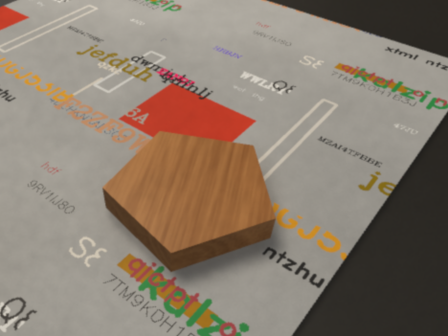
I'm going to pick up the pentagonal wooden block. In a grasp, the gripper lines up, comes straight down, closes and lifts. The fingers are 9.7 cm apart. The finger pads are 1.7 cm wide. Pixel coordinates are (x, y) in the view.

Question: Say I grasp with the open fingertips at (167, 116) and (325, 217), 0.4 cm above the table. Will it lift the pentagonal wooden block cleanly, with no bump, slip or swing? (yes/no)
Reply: no
